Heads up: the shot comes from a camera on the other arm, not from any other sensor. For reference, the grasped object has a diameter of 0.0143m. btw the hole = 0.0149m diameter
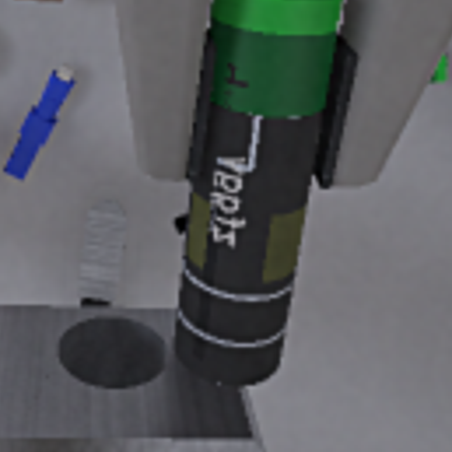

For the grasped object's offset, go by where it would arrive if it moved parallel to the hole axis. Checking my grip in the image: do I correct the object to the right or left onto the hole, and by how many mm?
Left, 15 mm
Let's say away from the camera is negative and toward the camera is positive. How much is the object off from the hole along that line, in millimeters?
-2 mm
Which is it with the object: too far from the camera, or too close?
Too far from the camera, 2 mm.
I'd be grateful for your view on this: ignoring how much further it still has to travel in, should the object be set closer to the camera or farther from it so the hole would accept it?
closer
